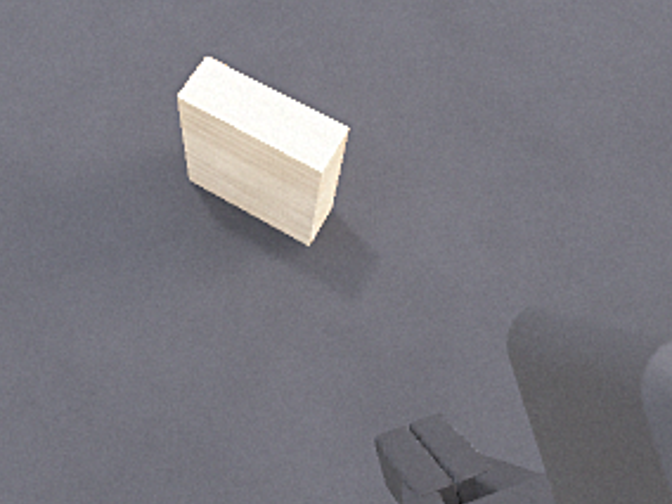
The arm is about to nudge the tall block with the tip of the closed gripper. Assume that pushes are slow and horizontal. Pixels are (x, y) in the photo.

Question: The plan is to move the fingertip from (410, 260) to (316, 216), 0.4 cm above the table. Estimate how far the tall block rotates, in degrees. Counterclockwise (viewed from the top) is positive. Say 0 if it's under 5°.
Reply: 0
